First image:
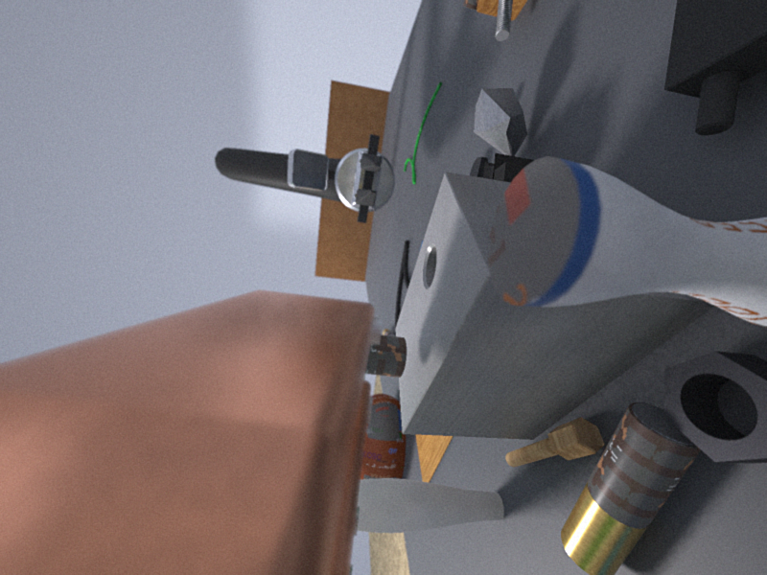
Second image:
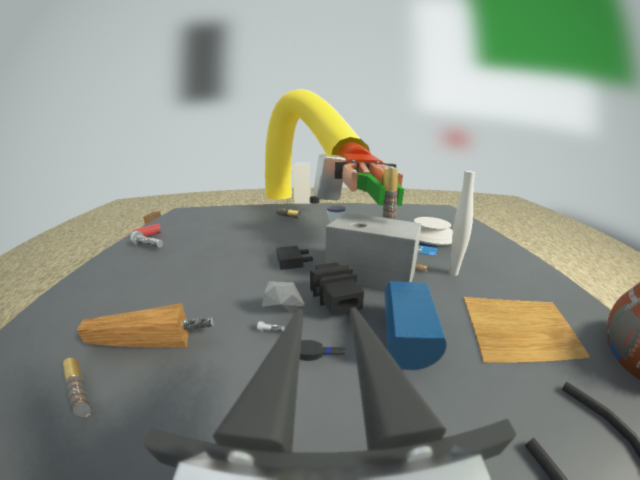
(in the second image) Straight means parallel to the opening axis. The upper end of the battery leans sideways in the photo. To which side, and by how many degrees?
Left, 2°

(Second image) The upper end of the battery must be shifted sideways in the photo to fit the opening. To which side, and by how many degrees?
Right, 2°

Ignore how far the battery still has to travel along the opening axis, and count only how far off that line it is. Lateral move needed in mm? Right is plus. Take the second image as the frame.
-30 mm

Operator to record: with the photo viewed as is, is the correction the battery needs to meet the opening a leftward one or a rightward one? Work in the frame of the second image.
Leftward

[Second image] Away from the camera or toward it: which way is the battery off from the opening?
away

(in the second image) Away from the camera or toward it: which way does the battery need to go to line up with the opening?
toward
